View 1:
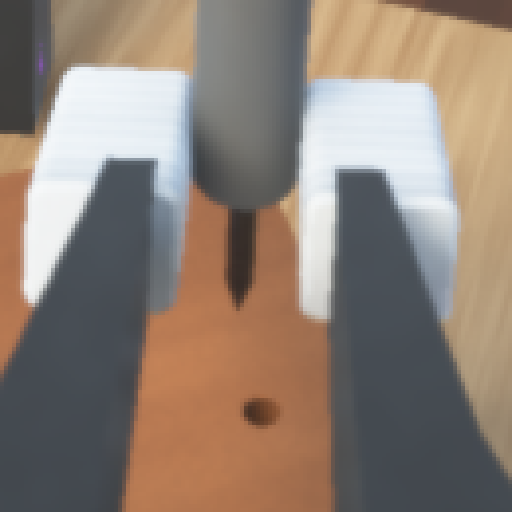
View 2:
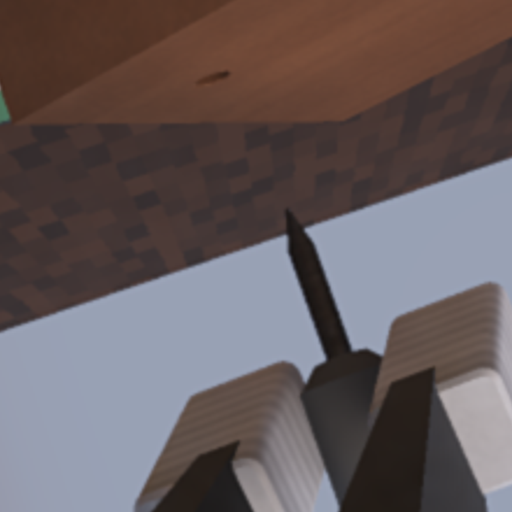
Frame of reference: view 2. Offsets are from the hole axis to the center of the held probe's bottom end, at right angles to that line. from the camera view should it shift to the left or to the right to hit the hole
to the left
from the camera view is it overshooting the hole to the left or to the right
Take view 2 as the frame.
to the right
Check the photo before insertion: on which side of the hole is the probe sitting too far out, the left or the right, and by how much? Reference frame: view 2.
The right, 2 mm
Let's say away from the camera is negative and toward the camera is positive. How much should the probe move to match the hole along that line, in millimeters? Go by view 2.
-1 mm
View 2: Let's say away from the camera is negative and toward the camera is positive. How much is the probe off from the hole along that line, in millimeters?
+1 mm
